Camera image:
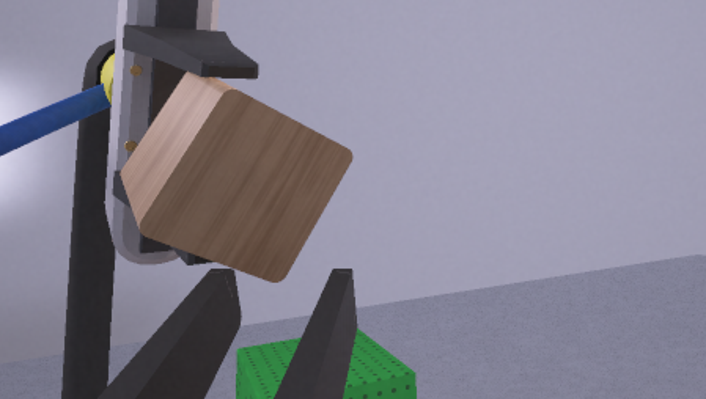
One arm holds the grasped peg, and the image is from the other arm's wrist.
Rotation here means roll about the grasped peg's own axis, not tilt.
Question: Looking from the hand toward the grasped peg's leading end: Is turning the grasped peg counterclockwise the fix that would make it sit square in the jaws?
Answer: no
